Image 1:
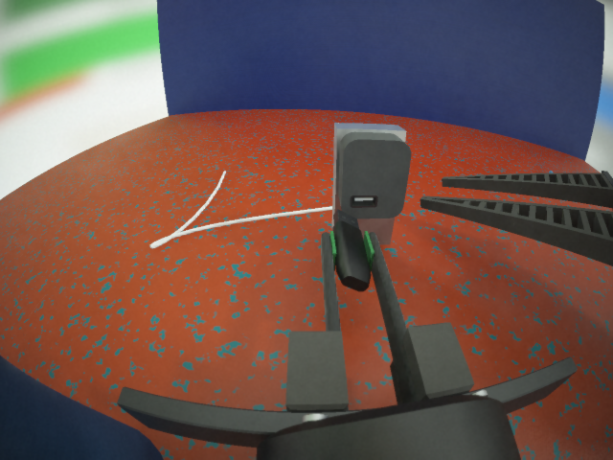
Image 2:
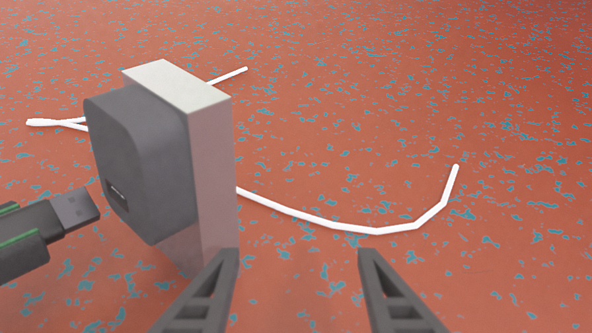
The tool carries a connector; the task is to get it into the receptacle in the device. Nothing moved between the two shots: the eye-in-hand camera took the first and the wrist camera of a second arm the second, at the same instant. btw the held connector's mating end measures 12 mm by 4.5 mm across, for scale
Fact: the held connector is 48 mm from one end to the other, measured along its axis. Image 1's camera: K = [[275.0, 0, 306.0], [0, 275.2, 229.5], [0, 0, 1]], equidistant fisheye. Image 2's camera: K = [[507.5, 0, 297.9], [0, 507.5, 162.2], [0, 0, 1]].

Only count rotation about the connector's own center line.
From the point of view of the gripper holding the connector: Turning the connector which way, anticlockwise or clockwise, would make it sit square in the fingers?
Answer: anticlockwise
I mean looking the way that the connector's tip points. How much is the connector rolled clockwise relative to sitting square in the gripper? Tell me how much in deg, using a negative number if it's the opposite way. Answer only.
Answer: 28
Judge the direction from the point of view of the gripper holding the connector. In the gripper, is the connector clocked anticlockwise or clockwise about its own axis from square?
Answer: clockwise
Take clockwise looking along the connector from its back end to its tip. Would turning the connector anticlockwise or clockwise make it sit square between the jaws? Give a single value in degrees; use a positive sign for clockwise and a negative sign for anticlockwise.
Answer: -28
